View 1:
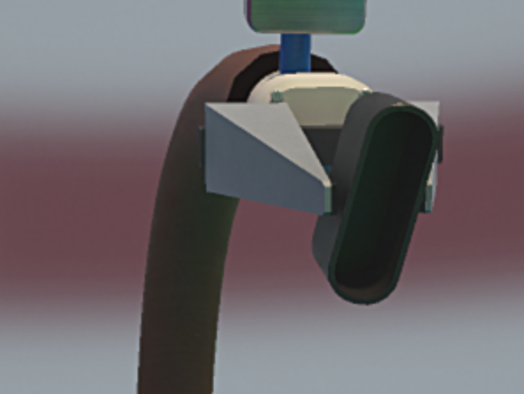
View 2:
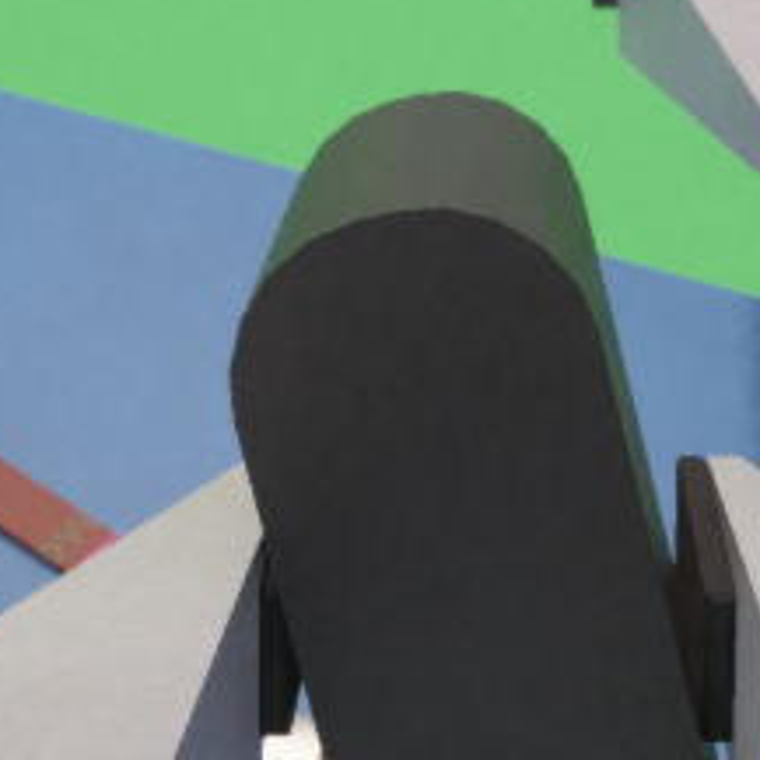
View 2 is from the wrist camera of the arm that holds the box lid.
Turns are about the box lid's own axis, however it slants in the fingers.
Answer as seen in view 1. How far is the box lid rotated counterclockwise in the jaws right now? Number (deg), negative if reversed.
-15

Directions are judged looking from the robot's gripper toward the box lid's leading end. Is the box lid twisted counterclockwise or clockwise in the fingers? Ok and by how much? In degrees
Counterclockwise, 15 degrees

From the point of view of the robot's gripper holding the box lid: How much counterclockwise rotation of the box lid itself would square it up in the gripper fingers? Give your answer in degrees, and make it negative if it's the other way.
-15
